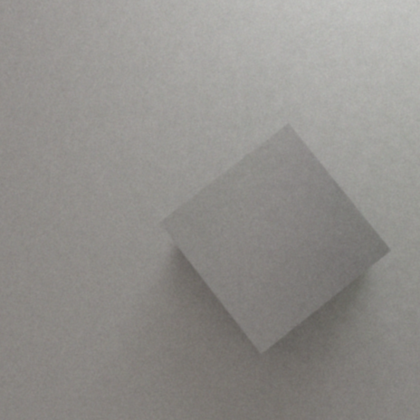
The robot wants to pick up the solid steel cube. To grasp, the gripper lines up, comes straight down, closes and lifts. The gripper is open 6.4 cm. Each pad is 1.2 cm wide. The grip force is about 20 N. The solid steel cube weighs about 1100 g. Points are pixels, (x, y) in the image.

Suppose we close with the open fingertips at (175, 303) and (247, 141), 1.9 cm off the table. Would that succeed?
No.
